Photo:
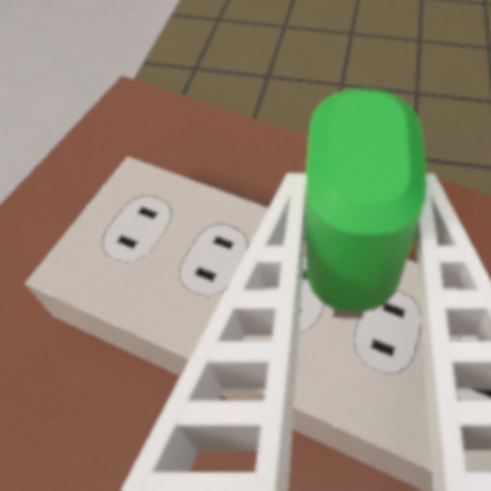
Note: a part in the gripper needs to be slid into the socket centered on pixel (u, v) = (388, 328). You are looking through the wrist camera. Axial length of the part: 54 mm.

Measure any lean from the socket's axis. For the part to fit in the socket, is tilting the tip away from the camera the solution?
No
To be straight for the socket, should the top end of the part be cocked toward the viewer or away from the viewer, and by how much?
Away from the viewer, 2°
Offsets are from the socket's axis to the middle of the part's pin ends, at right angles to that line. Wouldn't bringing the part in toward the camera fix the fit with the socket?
No
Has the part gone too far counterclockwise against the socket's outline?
Yes
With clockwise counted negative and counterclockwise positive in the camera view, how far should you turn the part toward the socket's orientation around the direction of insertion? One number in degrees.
-20°
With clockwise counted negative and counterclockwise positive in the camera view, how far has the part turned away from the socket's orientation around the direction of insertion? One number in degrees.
+20°
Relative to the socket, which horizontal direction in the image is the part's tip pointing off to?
Left
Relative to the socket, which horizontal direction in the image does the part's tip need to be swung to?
Right
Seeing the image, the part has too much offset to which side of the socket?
The left
